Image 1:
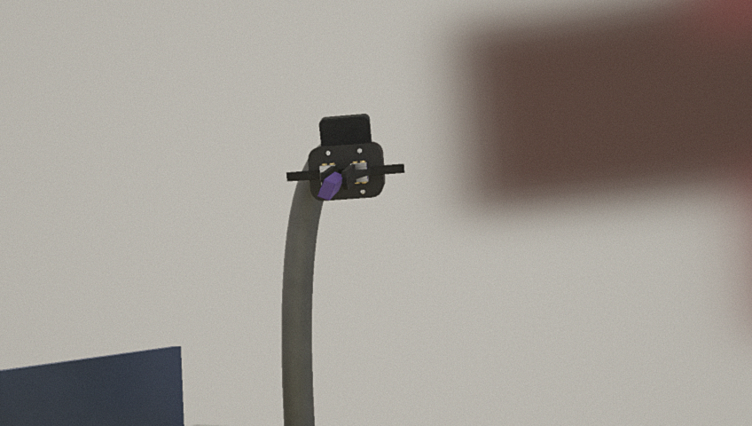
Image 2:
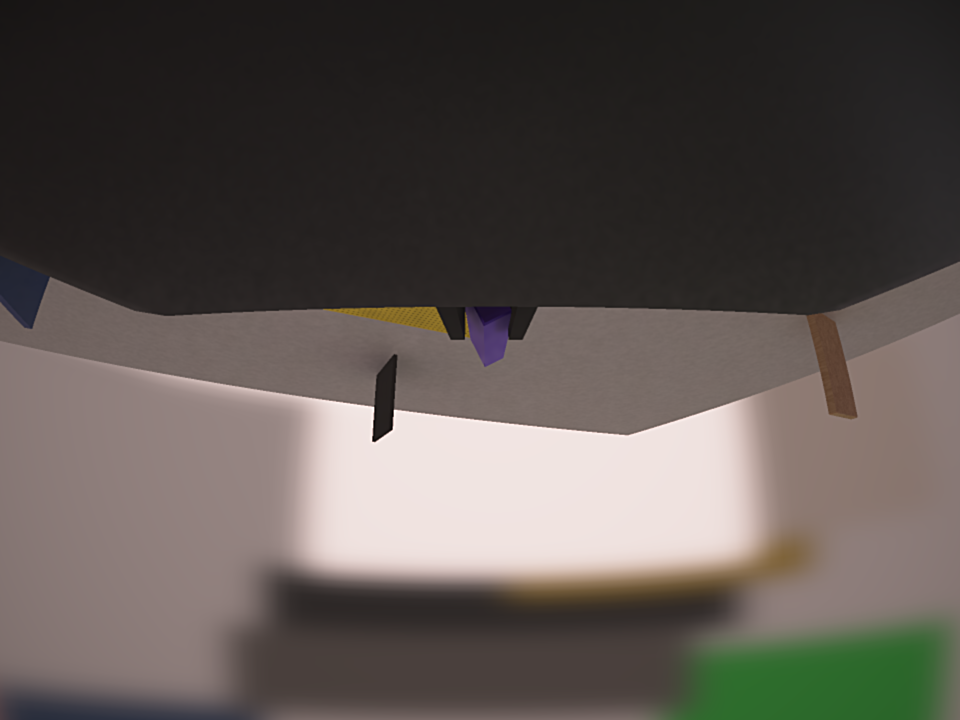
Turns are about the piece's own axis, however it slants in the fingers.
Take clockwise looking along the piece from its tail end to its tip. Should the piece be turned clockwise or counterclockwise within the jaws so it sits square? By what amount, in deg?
clockwise, 27°

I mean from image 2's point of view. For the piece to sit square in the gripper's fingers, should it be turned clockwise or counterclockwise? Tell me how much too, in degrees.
clockwise, 27°

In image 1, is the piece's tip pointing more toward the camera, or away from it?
toward

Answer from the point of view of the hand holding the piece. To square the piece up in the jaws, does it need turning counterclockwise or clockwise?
clockwise

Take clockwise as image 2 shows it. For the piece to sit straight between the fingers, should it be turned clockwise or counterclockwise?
clockwise
